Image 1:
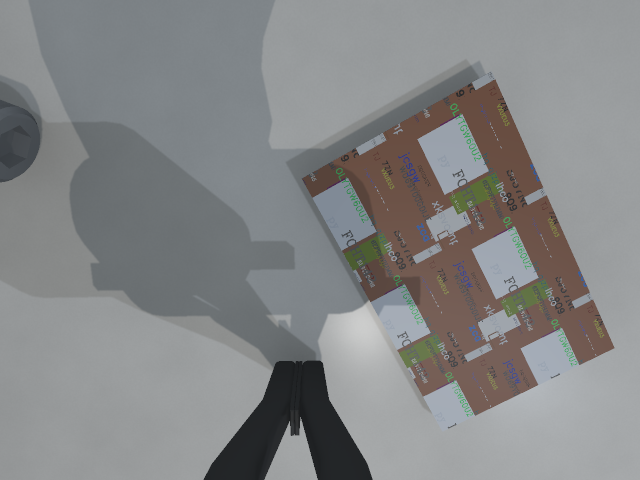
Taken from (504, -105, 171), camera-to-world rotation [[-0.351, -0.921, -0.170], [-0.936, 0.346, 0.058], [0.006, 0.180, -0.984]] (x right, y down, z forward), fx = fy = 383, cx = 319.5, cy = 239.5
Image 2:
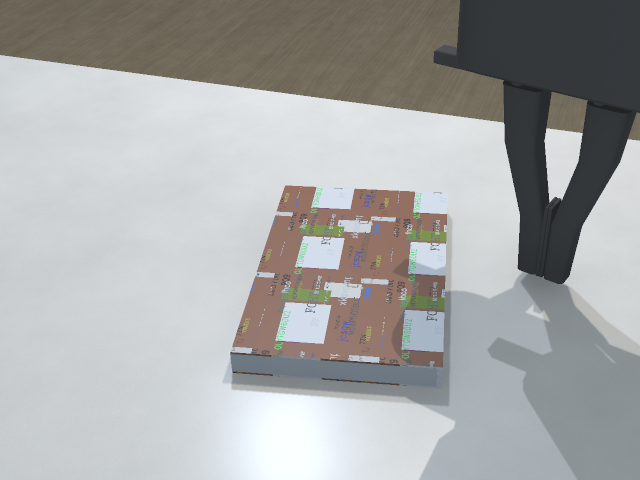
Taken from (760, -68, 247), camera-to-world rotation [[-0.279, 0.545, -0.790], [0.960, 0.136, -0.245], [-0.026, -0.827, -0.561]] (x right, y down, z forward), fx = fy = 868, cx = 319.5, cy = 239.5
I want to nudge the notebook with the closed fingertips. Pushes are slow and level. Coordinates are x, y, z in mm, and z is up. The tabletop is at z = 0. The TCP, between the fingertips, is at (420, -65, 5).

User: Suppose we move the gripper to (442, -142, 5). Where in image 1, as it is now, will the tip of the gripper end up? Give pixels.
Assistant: (442, 272)

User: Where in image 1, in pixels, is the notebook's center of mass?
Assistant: (460, 263)

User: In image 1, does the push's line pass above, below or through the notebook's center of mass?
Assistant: Through it

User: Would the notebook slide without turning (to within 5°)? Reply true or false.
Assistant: true

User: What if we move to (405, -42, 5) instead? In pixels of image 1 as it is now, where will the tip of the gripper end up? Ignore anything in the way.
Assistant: (266, 413)

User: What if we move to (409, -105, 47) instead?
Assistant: (408, 420)
